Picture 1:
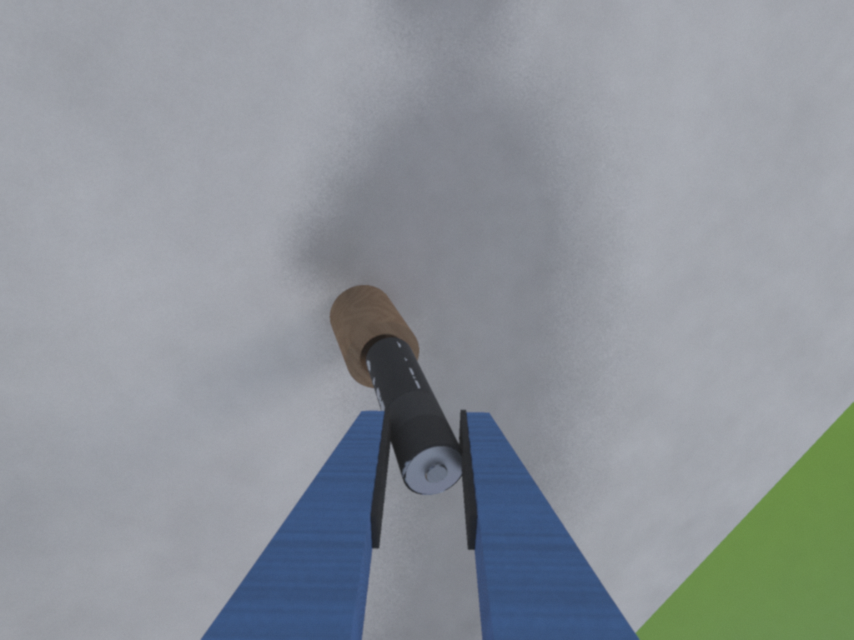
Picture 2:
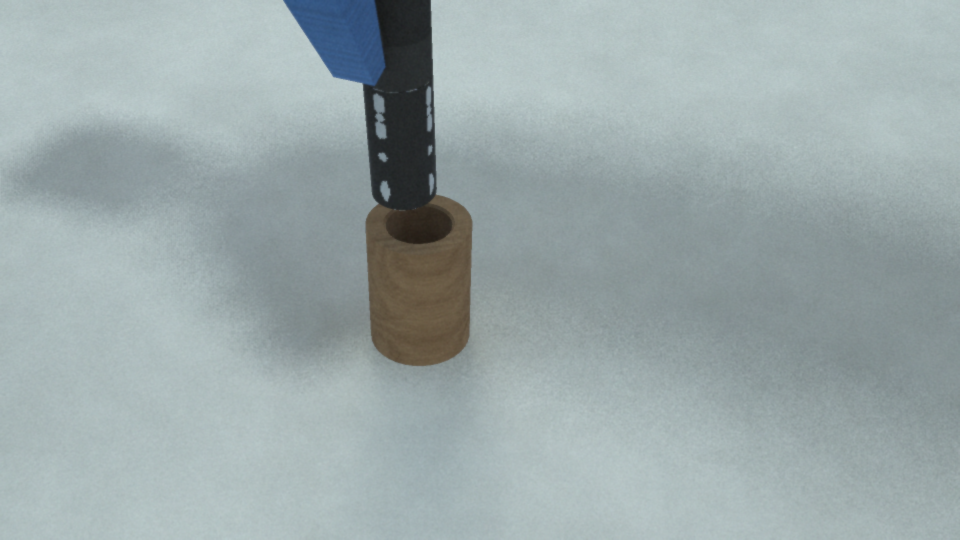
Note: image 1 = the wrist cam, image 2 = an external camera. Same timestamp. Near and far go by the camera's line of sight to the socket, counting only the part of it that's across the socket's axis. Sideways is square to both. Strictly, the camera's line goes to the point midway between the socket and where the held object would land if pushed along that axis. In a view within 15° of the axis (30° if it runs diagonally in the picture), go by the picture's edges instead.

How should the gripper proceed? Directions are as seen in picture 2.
Tilt the held battery's rear end 3 degrees away from the camera, pivoting on its tip. Move the held battery 3.1 mm right and 1.4 mm toward the camera. Then push it straight in.

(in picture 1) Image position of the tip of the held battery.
x=389, y=358

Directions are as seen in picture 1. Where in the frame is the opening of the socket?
x=383, y=356

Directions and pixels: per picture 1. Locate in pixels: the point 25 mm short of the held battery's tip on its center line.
x=408, y=404

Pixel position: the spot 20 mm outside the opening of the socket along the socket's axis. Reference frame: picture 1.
x=401, y=389

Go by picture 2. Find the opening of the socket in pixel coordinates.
x=419, y=222

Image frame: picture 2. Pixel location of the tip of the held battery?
x=404, y=191

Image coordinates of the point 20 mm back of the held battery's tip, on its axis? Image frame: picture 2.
x=399, y=114

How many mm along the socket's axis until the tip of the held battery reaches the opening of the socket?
7.4 mm

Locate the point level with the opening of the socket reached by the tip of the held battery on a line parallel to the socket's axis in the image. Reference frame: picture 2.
x=405, y=219

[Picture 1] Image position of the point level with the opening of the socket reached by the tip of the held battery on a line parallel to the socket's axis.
x=383, y=346

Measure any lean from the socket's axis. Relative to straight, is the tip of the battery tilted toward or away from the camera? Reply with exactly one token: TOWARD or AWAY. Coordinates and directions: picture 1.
AWAY

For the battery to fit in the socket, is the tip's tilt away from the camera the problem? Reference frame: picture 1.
Yes

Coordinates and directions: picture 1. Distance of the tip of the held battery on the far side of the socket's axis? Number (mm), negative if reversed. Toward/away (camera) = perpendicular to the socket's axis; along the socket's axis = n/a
-3.1
